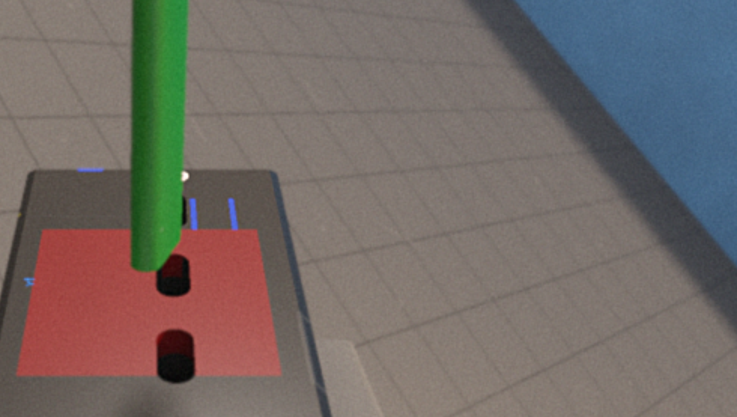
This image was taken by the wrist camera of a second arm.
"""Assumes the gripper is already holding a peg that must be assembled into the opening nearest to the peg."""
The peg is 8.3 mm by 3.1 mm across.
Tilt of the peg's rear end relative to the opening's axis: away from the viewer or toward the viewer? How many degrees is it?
0°
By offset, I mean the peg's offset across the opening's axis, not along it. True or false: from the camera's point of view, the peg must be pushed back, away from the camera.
True
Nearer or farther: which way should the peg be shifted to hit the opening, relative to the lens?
Farther
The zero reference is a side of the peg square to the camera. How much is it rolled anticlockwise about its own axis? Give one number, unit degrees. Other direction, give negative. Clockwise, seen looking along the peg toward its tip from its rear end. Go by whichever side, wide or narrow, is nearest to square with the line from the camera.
-22
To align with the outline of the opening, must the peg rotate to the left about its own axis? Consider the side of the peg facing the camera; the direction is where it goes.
No
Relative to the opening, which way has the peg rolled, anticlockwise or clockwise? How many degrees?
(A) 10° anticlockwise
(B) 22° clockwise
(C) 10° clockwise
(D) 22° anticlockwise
B
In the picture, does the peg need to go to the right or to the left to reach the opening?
It needs to go to the right.
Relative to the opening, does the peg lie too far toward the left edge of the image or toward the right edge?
It lies too far toward the left edge.
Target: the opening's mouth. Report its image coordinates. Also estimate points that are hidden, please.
(175, 355)
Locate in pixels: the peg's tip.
(155, 250)
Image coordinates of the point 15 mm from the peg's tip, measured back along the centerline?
(158, 112)
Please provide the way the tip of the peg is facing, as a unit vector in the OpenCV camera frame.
[-0.02, 0.88, 0.48]
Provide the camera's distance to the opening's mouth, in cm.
11.1 cm
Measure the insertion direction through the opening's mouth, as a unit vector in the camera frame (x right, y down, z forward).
[0.00, 0.88, 0.48]
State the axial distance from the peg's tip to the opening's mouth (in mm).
13.5
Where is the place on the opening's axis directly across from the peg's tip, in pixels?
(177, 246)
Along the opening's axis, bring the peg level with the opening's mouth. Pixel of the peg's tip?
(155, 359)
